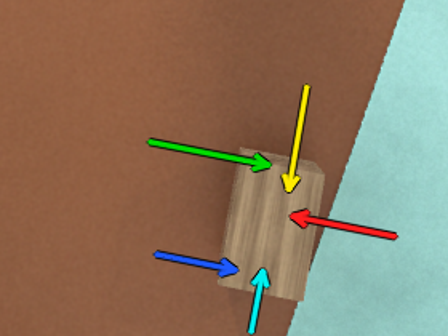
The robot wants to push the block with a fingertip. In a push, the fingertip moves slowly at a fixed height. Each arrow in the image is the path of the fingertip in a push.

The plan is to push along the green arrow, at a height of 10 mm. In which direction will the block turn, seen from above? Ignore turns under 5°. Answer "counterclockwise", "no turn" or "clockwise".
clockwise
